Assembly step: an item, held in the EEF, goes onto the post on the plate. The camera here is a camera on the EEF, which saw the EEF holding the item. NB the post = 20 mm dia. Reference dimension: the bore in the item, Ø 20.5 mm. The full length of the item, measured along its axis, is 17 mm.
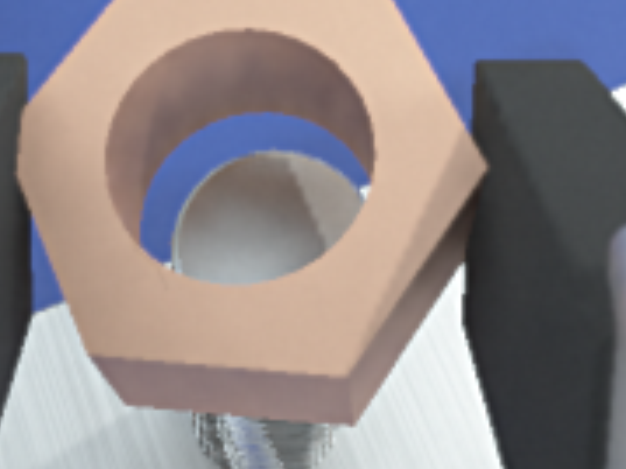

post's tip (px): [276, 245]
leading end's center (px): [258, 224]
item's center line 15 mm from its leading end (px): [241, 160]
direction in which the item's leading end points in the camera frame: [0.11, 0.49, 0.86]
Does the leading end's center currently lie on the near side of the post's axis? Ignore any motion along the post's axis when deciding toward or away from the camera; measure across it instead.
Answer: yes
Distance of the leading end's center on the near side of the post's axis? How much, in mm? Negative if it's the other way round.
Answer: 1.6
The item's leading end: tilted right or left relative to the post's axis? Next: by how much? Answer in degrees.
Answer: right, 6 deg
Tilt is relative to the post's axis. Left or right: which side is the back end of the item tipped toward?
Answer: Left
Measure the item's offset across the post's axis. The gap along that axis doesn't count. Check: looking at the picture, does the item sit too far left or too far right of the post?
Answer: Too far left
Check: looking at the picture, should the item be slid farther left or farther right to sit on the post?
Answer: Farther right
